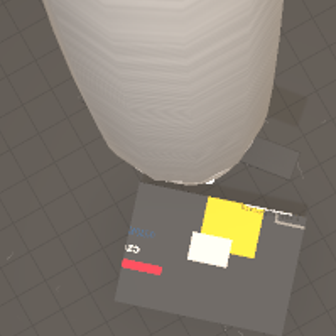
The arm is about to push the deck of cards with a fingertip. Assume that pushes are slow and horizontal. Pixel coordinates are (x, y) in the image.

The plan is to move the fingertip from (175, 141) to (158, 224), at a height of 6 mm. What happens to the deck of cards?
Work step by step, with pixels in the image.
In the image, it goes mostly down.
The center of mass is at (210, 257).
The push's line passes left of the center of mass.
Pushing down, left of the center of mass, turns it counterclockwise.
Answer: It slides, and turns counterclockwise by about 20° (seen from above).
